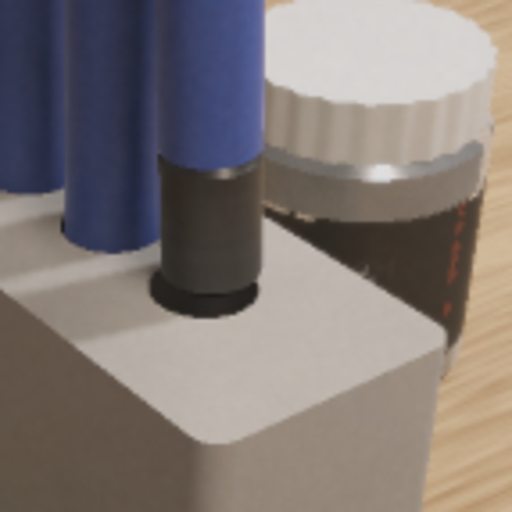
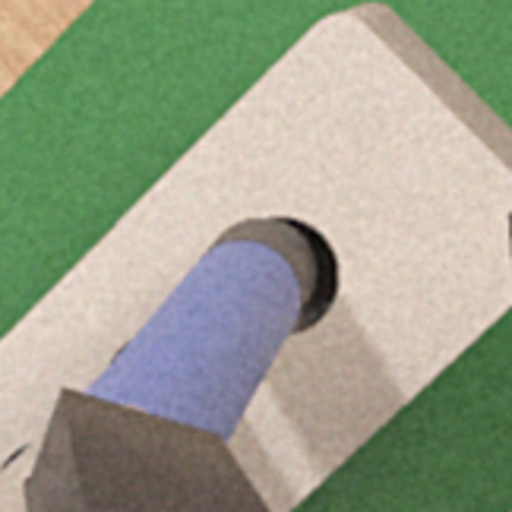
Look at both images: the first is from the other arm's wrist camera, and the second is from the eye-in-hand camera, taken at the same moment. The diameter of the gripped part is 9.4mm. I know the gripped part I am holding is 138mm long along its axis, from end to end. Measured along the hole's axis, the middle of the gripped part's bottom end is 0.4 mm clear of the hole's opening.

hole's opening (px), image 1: (203, 287)
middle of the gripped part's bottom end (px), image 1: (211, 276)
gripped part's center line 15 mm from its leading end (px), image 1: (210, 133)
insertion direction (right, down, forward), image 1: [0.04, 0.81, 0.59]
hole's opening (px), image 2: (279, 276)
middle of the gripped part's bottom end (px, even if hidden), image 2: (261, 270)
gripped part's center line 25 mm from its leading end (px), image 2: (224, 324)
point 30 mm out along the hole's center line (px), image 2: (242, 323)
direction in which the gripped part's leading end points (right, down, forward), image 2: [0.25, -0.26, 0.93]
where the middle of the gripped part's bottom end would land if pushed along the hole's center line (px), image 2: (261, 269)
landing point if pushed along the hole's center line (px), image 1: (211, 280)
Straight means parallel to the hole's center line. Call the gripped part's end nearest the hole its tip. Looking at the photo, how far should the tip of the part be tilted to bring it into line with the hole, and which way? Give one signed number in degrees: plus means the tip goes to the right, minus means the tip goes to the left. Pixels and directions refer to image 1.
-3°
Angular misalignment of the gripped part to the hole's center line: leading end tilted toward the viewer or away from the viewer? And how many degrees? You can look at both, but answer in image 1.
toward, 1 deg
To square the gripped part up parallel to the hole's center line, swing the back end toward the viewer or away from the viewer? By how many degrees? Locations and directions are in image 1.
toward, 1 deg
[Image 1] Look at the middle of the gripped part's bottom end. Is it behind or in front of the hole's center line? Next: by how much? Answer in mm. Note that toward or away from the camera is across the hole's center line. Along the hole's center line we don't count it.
behind, 1.4 mm
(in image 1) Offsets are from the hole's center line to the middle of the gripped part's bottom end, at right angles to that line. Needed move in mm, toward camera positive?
1.4 mm
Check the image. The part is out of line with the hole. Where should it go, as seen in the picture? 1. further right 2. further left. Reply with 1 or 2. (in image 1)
2
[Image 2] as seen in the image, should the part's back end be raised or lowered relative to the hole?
it should be raised.
